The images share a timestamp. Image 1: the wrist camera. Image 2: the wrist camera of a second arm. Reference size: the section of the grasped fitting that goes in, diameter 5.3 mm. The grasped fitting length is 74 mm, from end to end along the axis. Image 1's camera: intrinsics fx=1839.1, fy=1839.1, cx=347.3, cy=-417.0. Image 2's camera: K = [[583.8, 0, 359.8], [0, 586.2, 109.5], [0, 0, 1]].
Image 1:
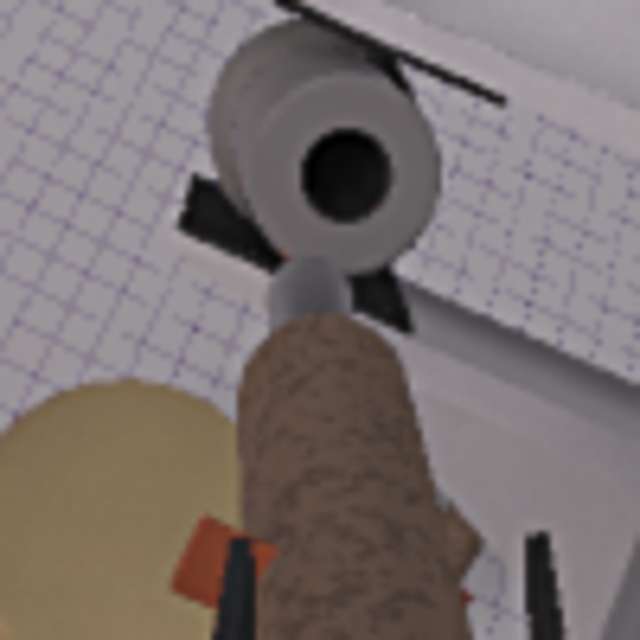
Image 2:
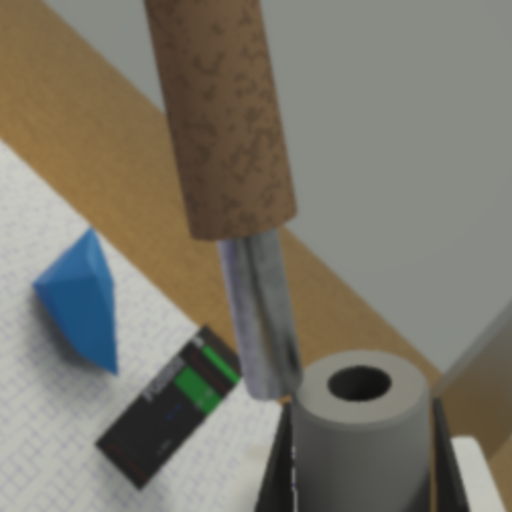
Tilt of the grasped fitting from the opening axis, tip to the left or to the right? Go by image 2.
right

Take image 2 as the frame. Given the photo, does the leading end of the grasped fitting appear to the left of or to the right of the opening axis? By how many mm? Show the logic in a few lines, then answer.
Tip at (275,384), opening at (359,382)
Gap along the axis ≈ 0.5 mm
Pushed straight in, it lands at (276,389)
Its miss has a component of 83.7 px to the left
Scale that way ≈ 10.99 px/mm
Offset = 83.7 / 10.99 = 7.6 mm
So: left, 7.6 mm
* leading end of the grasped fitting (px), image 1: (308,296)
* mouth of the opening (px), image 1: (346,175)
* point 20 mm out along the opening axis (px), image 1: (393,243)
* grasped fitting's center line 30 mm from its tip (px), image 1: (342,535)
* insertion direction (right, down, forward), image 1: [-0.13, 0.14, 0.98]
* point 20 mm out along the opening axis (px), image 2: (352,167)
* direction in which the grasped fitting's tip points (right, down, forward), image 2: [0.16, 0.98, 0.10]
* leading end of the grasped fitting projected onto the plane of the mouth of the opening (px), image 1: (307,294)

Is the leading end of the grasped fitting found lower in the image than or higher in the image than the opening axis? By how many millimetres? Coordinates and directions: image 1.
lower, 7.2 mm

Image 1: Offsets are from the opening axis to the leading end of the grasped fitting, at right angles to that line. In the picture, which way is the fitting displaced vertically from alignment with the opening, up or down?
Down

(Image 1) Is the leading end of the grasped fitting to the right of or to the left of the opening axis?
left
